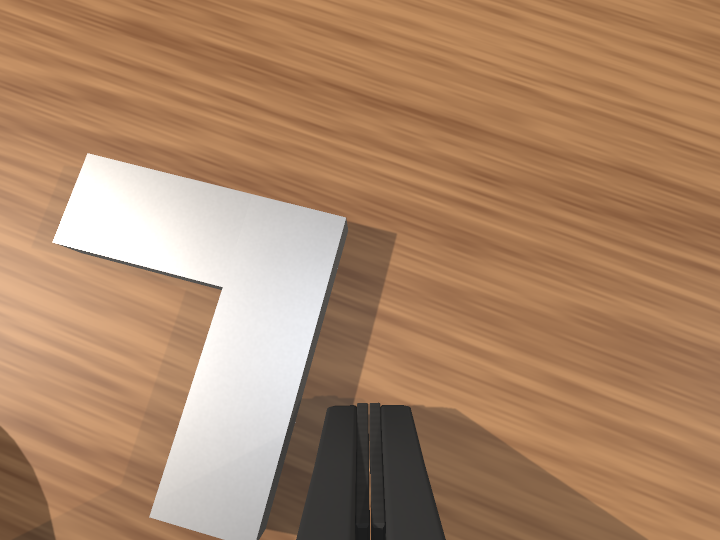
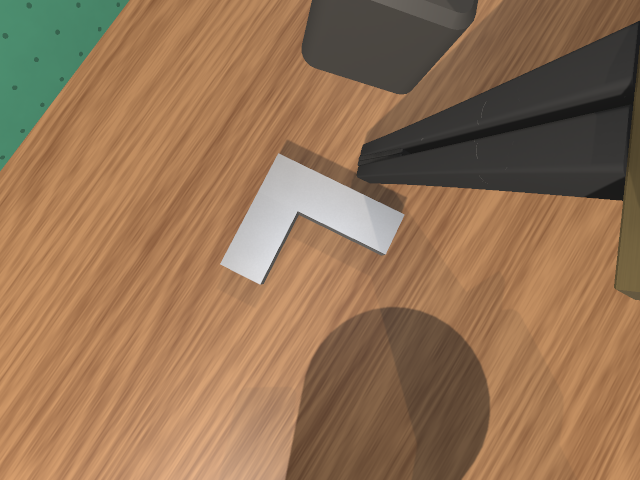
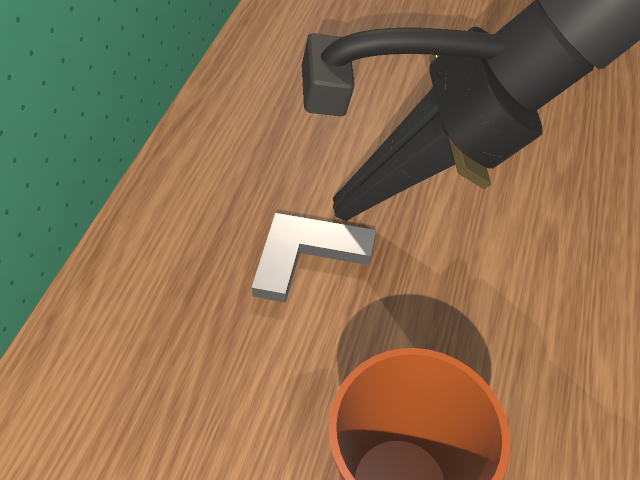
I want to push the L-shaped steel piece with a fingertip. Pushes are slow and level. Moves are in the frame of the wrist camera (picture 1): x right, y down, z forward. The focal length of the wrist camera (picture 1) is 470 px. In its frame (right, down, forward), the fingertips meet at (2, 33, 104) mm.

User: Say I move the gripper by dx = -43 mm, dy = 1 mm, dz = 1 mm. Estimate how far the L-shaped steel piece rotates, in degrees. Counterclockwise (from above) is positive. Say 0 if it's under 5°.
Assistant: -37

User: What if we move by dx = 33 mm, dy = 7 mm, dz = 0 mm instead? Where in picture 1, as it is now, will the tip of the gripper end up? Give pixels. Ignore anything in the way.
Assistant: (519, 451)
